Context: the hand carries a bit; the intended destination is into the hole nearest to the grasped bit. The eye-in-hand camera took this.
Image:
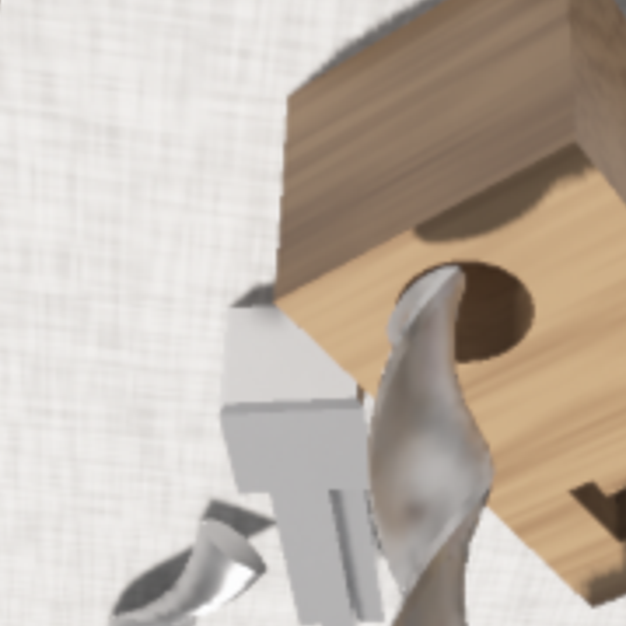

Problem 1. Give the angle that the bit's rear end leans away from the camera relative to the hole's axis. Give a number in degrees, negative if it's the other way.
0.1
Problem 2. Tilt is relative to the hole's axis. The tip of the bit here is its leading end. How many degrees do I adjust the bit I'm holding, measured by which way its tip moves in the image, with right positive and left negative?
1.7°
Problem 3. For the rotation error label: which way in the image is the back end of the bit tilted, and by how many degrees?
Right, 1.7°
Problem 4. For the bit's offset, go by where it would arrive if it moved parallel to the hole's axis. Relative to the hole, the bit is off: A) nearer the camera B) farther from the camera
A
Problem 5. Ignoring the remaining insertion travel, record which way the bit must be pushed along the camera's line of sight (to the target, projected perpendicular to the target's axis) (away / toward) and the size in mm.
Away, 12.9 mm
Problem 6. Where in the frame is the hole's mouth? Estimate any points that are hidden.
(464, 313)
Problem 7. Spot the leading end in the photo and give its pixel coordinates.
(425, 307)
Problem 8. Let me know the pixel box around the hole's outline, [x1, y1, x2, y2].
[394, 260, 534, 362]
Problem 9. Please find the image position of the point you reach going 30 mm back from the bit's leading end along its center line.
(433, 537)
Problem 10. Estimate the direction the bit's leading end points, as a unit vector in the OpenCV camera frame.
[-0.03, -0.86, 0.51]
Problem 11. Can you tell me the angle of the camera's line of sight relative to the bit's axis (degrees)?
44.6 deg
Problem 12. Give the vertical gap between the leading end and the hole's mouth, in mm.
12.2 mm
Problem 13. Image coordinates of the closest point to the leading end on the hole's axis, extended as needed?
(465, 394)
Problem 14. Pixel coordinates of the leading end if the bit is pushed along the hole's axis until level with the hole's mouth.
(426, 223)
